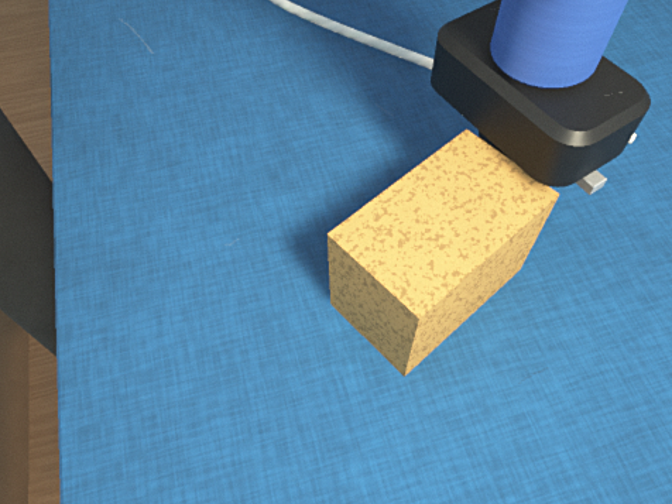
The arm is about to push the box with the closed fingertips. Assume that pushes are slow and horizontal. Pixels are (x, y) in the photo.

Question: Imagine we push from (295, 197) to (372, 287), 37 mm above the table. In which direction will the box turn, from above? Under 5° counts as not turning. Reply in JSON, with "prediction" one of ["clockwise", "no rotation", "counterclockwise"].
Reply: {"prediction": "counterclockwise"}
